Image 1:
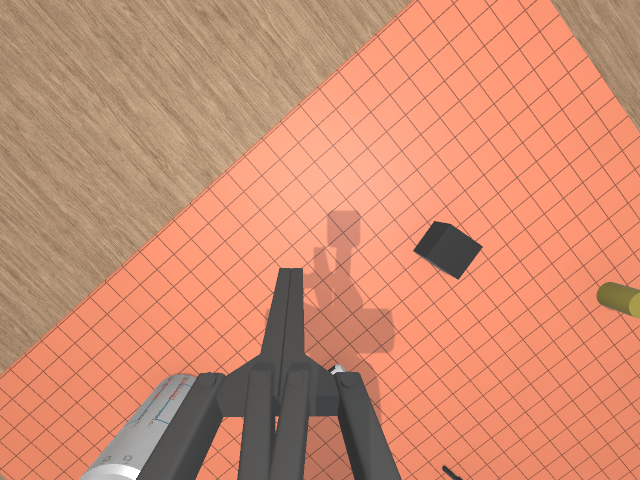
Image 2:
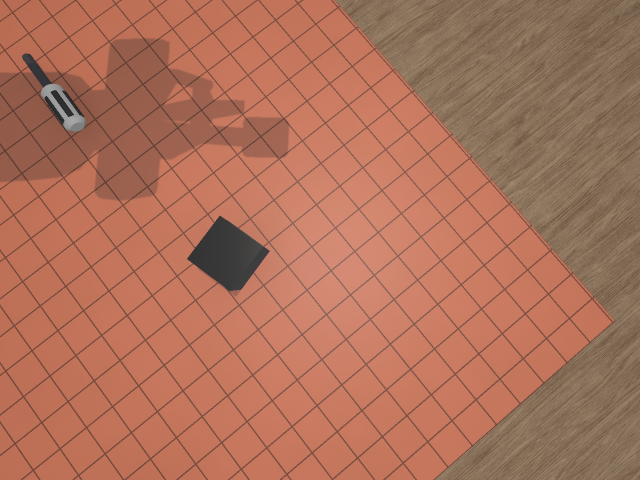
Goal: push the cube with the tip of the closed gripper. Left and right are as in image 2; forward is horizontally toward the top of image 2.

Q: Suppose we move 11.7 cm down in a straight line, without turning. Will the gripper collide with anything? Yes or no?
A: No
